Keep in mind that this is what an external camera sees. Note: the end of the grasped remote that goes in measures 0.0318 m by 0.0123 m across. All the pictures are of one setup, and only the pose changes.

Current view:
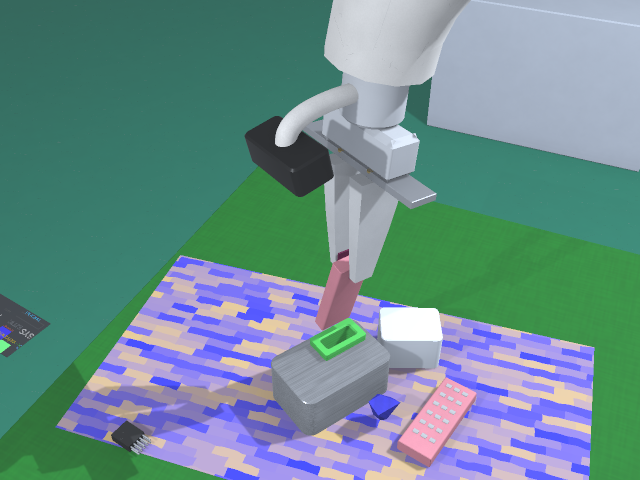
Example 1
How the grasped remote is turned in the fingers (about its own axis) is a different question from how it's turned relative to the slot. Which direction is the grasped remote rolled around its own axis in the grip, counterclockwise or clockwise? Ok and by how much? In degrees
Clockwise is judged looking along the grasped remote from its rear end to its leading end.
0°

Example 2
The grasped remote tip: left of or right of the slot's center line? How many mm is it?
left, 5.4 mm

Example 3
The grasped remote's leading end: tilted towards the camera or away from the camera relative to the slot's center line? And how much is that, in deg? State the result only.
away, 10°

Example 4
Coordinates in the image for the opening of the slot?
[338, 336]

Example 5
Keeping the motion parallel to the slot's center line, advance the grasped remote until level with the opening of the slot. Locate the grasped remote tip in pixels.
[332, 329]

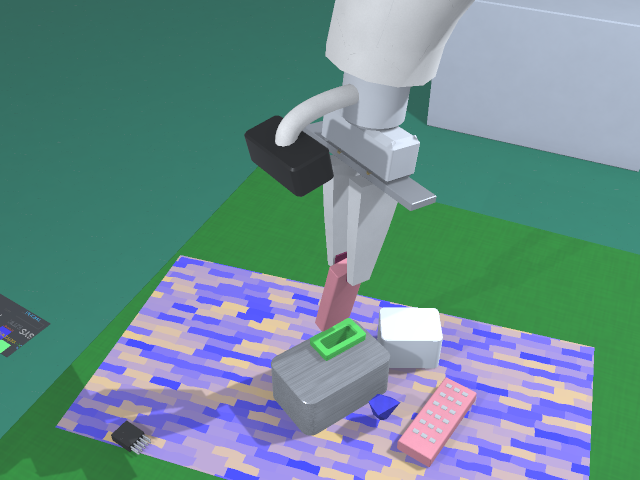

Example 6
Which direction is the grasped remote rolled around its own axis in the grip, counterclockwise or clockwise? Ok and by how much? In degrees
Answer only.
counterclockwise, 1°

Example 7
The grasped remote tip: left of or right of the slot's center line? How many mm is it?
left, 5.3 mm

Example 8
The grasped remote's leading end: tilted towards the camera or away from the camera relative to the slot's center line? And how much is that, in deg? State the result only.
away, 13°

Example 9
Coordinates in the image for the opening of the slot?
[338, 336]

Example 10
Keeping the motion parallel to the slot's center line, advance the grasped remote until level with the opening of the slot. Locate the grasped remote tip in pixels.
[332, 331]

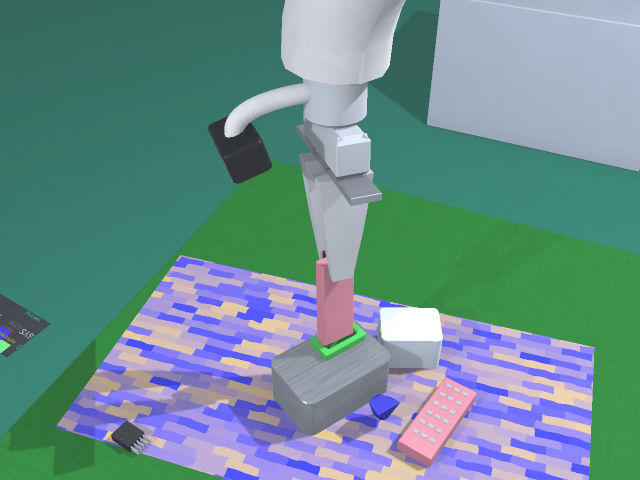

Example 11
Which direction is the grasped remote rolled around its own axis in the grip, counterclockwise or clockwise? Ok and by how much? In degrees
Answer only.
counterclockwise, 14°

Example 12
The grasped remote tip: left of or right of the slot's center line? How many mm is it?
left, 2.5 mm

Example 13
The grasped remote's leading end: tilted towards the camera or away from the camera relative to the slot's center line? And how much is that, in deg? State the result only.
towards, 5°

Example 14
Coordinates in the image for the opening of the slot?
[338, 336]

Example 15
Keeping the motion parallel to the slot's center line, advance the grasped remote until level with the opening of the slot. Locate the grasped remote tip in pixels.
[335, 337]

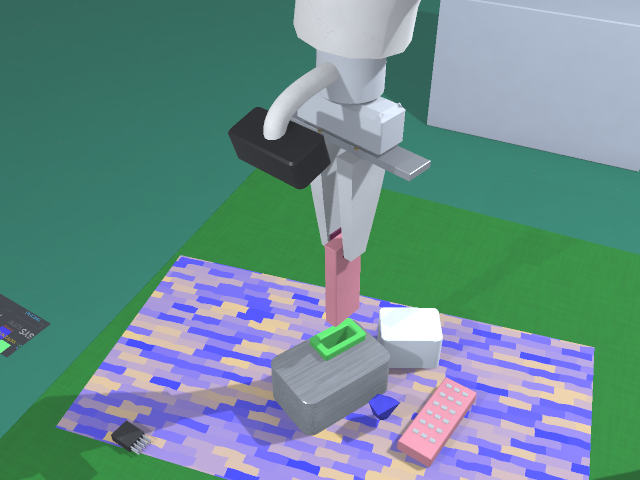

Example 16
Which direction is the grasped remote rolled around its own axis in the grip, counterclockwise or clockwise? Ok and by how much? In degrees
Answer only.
0°

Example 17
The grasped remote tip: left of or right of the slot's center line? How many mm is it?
right, 3.5 mm

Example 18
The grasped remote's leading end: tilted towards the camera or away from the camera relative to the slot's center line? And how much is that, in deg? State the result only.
away, 1°

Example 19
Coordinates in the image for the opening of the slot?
[338, 336]

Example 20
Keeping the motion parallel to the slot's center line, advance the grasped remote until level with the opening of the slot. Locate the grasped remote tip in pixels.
[341, 341]

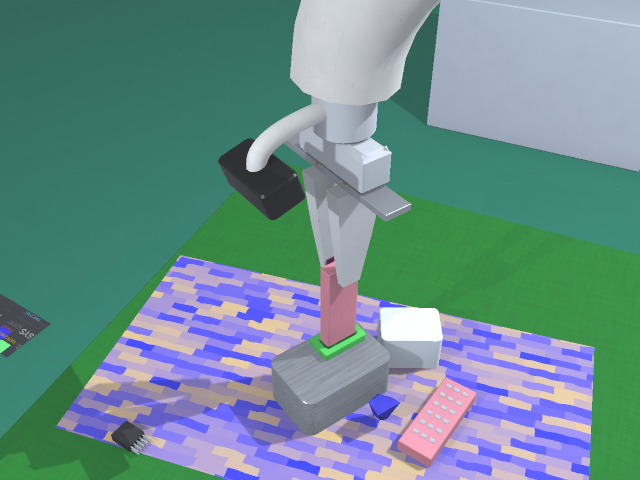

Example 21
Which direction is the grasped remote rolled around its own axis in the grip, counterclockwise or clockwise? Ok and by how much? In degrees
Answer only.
0°

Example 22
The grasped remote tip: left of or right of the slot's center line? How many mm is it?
0.0 mm

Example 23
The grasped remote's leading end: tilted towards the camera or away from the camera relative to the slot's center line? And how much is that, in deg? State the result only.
0°

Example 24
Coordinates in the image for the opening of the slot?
[338, 336]

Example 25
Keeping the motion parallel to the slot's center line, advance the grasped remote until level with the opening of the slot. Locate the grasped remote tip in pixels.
[338, 336]
